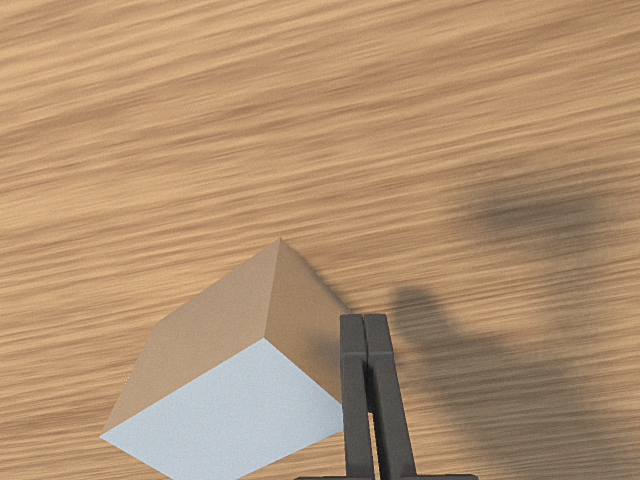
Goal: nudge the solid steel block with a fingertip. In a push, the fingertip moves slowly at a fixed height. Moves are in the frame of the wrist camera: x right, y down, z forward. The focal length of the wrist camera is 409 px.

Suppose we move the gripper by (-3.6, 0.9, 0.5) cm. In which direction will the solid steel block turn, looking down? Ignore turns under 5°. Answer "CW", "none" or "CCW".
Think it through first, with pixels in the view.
The push goes from (362, 343) to (250, 365).
In the view, it goes mostly left.
The center of mass is at (241, 364). Projected to the push's height, it's at (231, 411).
The push's line passes above the center of mass.
Pushing left, above the center of mass, turns it counterclockwise.
Answer: CCW
